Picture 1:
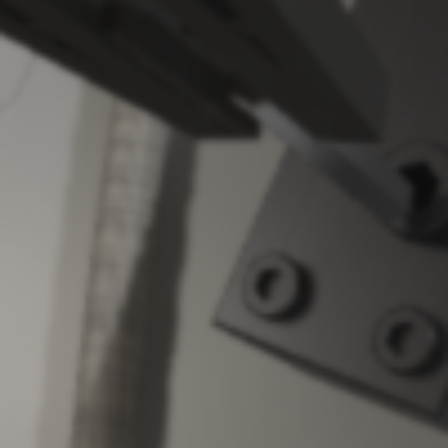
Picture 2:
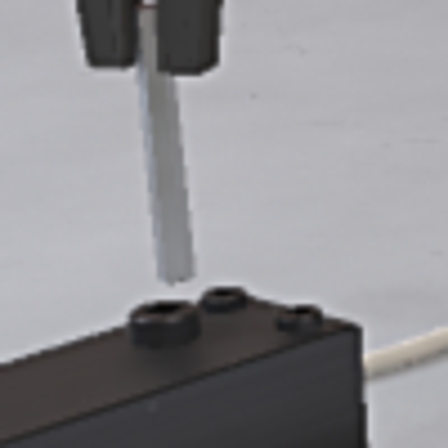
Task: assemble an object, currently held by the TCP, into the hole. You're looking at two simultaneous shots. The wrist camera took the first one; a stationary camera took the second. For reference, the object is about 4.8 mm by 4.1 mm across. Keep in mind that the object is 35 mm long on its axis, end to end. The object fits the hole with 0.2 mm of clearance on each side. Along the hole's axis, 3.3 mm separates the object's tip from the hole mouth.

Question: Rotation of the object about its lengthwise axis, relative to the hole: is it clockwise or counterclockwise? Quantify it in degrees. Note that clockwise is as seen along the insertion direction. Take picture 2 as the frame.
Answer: 18° counterclockwise

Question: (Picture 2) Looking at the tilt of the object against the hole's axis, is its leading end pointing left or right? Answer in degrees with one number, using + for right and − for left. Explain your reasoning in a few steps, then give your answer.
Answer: Leading end at (177,279)
30 mm back along its center line: (153,46)
If it were straight, that would be at (162,47)
The difference has a component of 9.0 px left
At about 8.1 px/mm, that's 9.0 / 8.1 = 1.1 mm
Its tail end leans asin(1.1 / 30) = 2° that way, so its leading end points right
Answer: 2

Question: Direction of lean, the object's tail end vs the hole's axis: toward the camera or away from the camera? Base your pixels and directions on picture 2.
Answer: Away

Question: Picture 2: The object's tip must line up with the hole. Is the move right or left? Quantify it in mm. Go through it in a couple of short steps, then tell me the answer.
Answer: Leading end at (177,279), hole at (163,309)
Gap along the axis ≈ 3.3 mm
Pushed straight in, it lands at (178,305)
Its miss has a component of 15.7 px right
Scale that way ≈ 8.06 px/mm
Offset = 15.7 / 8.06 = 1.9 mm
Answer: 1.9 mm left

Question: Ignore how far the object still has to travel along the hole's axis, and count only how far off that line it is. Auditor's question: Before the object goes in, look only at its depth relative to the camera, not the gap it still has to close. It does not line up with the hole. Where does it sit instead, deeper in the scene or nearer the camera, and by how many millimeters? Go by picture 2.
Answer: Deeper in the scene, 1.2 mm

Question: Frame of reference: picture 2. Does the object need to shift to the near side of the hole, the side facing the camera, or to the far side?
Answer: near

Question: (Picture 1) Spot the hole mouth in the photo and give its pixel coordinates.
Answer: (414,186)

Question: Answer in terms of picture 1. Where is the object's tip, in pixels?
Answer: (389,199)

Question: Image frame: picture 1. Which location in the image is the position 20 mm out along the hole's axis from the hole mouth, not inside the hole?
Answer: (335,120)

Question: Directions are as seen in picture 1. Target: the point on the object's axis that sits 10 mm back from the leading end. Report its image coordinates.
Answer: (356,169)

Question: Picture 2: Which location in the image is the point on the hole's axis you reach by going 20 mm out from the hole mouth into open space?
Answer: (153,154)

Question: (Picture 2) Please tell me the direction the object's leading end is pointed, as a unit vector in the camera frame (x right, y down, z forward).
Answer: [0.09, 0.99, 0.09]

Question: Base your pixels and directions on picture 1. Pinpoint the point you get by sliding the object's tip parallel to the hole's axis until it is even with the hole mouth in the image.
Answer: (402,208)
